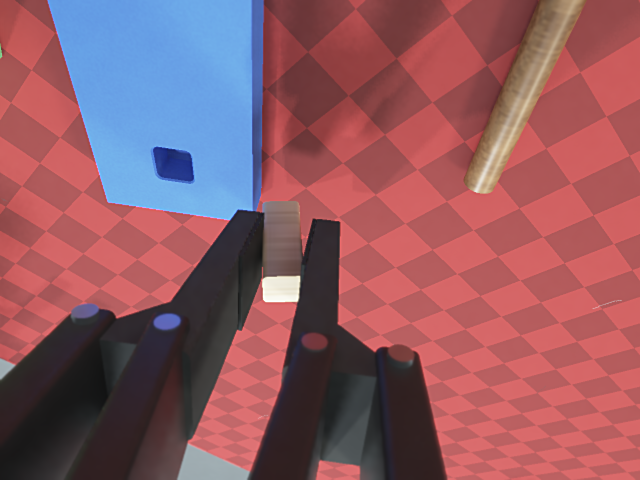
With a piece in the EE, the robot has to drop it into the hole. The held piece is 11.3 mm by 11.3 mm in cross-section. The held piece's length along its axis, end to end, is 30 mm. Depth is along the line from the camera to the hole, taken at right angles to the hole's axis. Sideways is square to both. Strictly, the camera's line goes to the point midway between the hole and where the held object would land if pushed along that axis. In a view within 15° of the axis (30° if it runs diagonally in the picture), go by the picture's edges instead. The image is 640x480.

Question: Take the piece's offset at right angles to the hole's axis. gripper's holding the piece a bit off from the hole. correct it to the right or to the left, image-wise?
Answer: to the left
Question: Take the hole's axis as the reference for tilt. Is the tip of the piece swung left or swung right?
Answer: It's swung left.
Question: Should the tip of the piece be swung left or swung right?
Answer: It should be swung right.
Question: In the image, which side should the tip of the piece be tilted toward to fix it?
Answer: Right
